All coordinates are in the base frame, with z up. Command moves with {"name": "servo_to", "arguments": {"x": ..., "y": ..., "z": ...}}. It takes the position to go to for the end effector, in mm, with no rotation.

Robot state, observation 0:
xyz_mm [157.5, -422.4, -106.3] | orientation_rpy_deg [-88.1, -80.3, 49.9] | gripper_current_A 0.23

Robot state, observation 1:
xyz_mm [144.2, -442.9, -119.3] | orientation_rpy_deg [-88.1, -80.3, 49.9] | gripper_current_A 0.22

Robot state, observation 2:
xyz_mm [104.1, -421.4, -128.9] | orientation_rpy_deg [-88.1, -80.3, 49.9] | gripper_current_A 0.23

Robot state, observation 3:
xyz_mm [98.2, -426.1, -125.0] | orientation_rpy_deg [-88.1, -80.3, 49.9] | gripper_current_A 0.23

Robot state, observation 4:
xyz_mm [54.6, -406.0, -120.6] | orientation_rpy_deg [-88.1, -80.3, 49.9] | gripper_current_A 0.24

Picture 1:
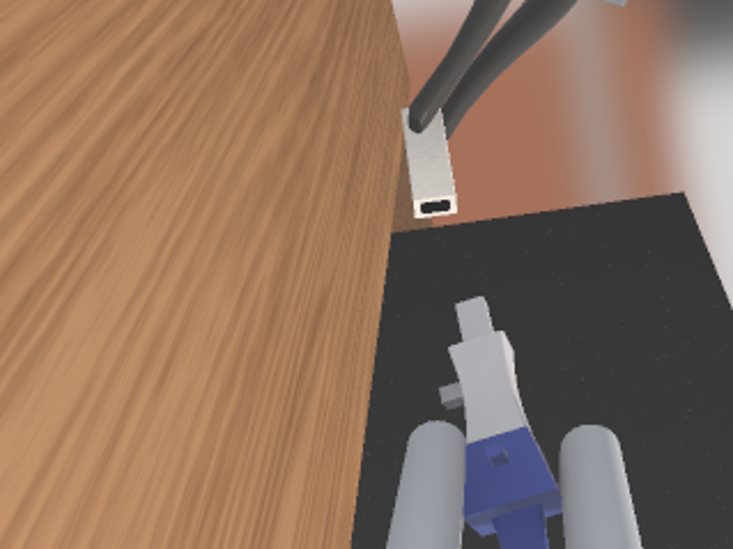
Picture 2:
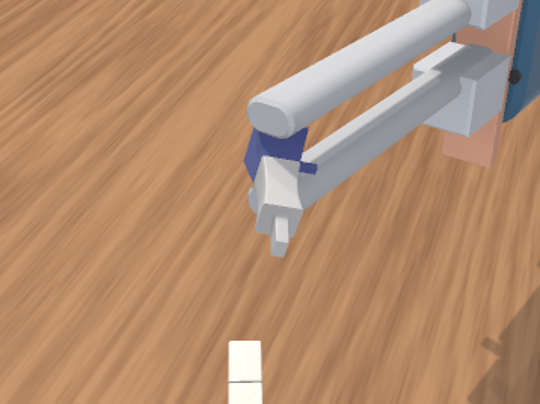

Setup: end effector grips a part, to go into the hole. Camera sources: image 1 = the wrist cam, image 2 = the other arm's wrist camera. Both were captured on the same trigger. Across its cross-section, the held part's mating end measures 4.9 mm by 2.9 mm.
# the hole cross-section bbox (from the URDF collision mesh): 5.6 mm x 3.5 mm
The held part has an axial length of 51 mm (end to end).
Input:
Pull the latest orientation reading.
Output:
[-88.1, -80.3, 49.9]
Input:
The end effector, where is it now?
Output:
[54.6, -406.0, -120.6]
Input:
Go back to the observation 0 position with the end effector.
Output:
{"name": "servo_to", "arguments": {"x": 157.5, "y": -422.4, "z": -106.3}}
